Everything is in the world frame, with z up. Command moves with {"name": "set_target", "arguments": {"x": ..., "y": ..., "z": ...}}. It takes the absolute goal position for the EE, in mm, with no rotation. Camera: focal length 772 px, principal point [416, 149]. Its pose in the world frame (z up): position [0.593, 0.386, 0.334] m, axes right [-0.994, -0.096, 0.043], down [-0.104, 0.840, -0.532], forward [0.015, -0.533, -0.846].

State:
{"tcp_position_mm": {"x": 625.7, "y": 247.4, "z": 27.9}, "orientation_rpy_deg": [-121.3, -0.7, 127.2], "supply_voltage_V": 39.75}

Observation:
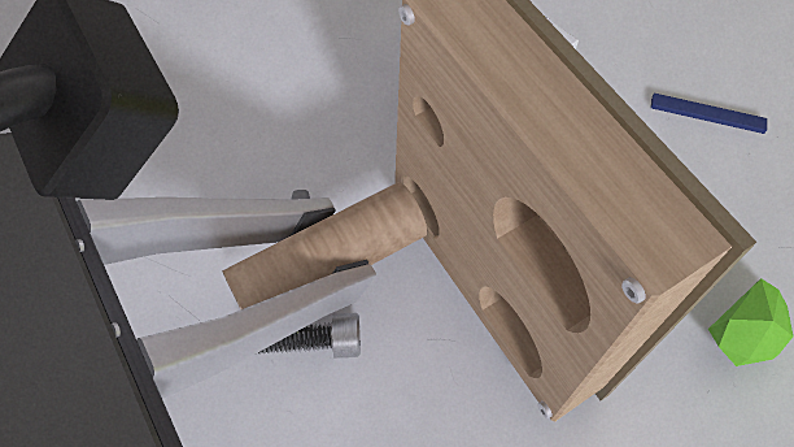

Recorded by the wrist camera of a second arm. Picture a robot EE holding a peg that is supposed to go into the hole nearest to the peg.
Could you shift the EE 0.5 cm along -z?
{"name": "set_target", "arguments": {"x": 625.7, "y": 247.4, "z": 22.9}}
